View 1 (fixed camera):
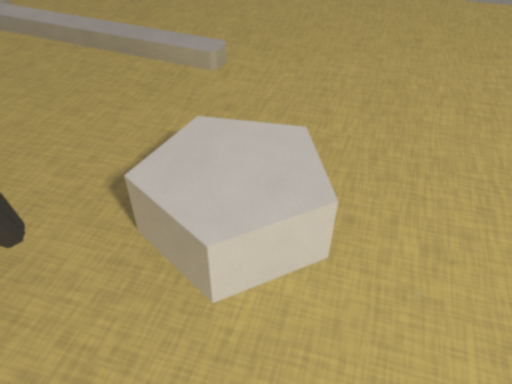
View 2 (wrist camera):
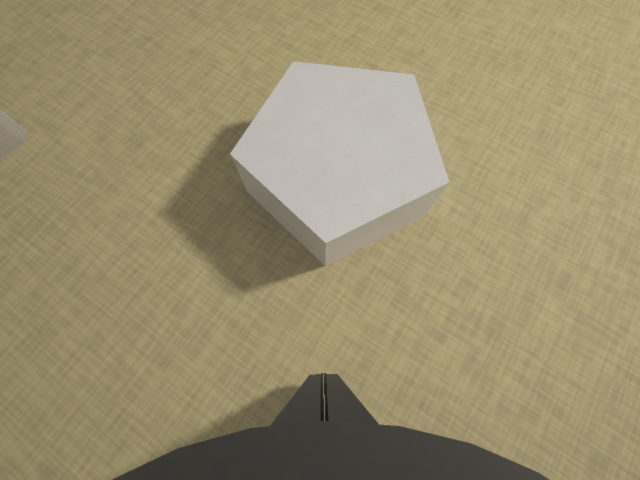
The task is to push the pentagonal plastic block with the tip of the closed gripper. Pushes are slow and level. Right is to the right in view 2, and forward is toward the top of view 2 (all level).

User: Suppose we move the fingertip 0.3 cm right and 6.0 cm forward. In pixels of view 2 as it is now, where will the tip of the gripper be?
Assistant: (329, 227)

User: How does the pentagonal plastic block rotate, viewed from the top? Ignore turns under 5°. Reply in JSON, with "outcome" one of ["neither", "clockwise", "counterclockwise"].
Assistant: {"outcome": "neither"}
